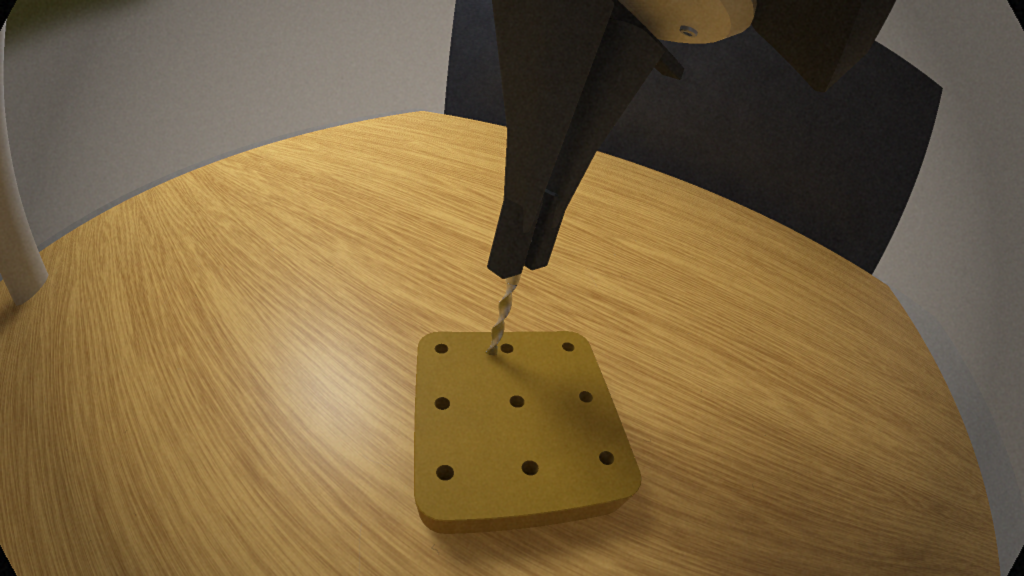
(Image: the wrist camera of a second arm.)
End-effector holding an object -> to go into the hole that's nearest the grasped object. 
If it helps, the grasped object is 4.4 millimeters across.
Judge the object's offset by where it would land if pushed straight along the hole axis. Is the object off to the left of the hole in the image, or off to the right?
It's off to the left.

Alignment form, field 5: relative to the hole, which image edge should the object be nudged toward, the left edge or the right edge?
Right edge

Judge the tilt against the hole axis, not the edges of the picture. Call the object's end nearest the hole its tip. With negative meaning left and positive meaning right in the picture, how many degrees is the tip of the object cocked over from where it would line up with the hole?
-6°

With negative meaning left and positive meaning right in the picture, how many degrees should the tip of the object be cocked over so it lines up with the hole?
6°

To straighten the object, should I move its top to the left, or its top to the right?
Top to the left

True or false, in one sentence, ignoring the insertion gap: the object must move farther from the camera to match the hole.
True, it must move farther from the camera.

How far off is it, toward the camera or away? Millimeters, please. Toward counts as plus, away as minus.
+4.1 mm

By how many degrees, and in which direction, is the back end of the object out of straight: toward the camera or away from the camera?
6°, away from the camera
